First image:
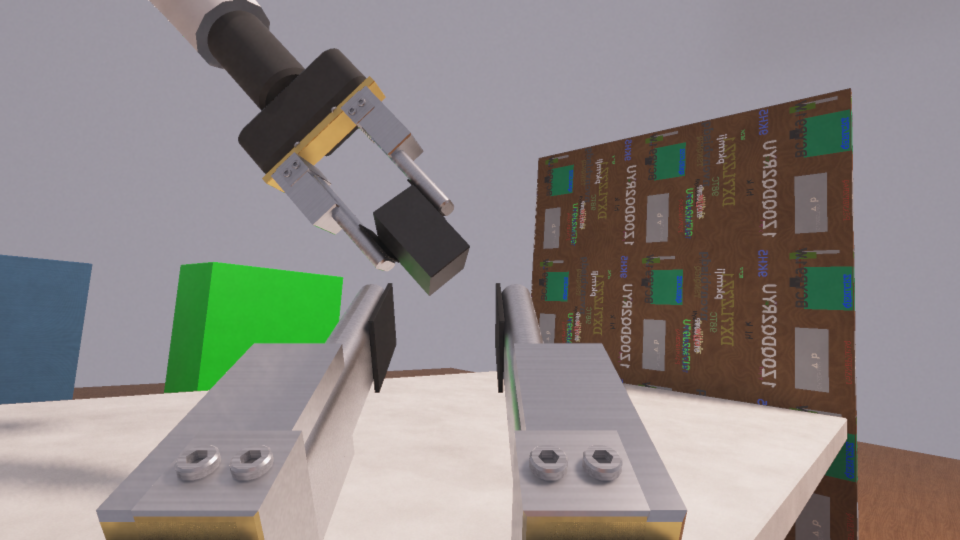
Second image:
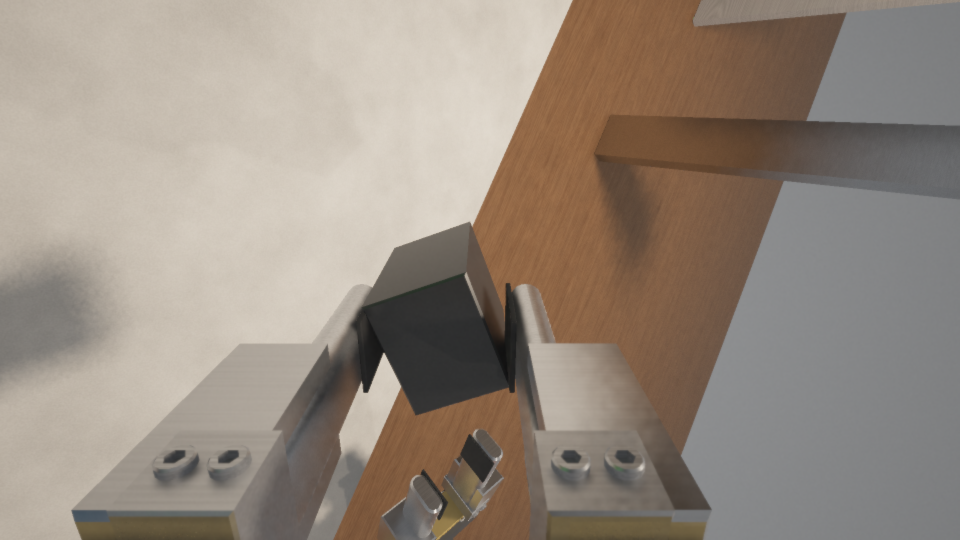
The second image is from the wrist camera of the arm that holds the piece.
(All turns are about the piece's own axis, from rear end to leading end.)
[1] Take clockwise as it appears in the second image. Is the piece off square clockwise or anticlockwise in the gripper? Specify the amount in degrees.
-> 20 deg anticlockwise

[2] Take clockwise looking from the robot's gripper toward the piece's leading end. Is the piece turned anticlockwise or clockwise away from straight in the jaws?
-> anticlockwise

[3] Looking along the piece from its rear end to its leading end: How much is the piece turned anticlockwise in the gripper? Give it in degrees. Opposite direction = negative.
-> +20

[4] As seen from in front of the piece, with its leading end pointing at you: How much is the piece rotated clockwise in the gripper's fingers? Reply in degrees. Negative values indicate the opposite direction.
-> +20
